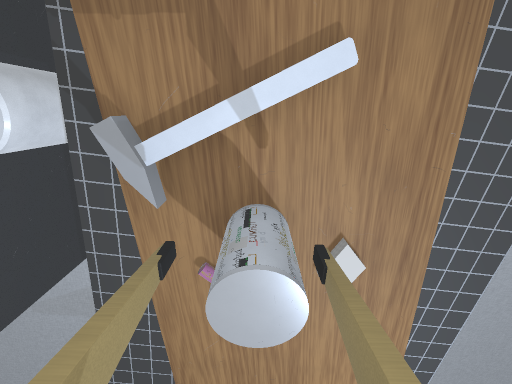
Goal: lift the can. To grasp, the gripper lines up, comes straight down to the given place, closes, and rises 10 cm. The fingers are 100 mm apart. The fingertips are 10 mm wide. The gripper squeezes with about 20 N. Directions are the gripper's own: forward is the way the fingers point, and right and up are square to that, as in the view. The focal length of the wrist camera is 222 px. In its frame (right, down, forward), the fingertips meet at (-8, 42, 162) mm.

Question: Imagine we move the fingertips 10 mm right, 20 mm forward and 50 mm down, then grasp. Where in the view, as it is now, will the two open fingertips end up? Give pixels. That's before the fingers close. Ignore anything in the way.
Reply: (200, 283) and (313, 286)

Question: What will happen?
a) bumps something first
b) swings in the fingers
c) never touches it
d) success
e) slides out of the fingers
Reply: d

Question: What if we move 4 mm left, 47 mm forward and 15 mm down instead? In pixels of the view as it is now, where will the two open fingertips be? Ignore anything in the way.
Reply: (190, 233) and (296, 235)

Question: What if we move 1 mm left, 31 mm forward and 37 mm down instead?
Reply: (190, 262) and (299, 265)

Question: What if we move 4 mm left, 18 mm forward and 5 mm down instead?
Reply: (179, 240) and (302, 243)

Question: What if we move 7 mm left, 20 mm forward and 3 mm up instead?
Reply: (175, 231) and (299, 234)
